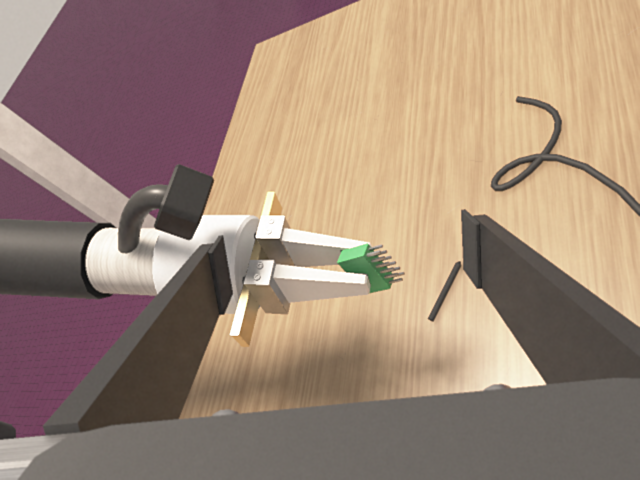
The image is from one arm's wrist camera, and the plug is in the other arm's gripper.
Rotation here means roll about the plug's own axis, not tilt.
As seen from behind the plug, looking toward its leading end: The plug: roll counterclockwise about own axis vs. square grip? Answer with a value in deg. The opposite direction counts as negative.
15

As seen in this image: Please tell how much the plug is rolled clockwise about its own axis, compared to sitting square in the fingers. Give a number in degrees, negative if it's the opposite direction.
15

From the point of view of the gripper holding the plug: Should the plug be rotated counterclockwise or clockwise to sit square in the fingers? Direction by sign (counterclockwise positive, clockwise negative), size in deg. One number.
-15

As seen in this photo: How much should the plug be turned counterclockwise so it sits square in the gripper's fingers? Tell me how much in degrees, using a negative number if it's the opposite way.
15
